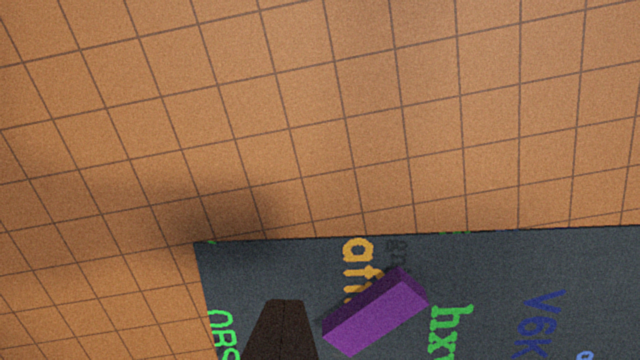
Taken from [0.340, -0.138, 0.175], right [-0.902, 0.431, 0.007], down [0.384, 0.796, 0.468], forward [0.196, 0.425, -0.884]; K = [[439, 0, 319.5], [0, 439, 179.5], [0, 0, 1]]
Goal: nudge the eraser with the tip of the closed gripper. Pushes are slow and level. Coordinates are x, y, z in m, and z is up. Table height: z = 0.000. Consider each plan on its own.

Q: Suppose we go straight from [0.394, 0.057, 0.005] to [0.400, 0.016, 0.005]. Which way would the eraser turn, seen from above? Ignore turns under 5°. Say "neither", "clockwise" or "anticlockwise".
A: clockwise

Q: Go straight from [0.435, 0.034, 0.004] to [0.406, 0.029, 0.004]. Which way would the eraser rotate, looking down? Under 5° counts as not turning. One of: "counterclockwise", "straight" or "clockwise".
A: straight

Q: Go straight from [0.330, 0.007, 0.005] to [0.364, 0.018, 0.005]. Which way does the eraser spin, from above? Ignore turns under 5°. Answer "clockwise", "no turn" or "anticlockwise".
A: no turn

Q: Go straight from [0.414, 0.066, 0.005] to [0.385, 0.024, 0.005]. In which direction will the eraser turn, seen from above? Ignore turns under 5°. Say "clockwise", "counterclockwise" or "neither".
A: clockwise

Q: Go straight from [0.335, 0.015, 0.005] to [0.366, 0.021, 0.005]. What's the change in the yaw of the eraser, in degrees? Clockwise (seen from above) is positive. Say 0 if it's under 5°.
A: 0

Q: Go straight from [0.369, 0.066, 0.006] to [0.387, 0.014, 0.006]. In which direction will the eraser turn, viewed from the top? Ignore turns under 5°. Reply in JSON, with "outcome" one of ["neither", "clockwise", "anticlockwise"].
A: {"outcome": "anticlockwise"}

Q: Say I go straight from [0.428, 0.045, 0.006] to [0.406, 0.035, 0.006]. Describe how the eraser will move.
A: It slides along with almost no turn.

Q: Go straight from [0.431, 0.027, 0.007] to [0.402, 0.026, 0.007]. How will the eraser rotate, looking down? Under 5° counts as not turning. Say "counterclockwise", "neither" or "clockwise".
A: neither
